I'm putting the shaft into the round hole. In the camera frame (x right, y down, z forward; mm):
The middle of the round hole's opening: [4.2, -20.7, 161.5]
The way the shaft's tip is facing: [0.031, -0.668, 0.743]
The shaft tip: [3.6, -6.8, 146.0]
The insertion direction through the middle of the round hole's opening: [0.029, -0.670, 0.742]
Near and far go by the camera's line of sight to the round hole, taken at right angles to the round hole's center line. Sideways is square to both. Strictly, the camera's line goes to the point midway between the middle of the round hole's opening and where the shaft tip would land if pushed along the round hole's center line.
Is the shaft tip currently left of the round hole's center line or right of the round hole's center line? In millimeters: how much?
0.0 mm

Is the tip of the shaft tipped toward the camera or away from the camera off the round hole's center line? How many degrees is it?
0°

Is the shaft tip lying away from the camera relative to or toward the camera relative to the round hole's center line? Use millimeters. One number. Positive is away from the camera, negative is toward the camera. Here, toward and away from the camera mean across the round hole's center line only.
0.0
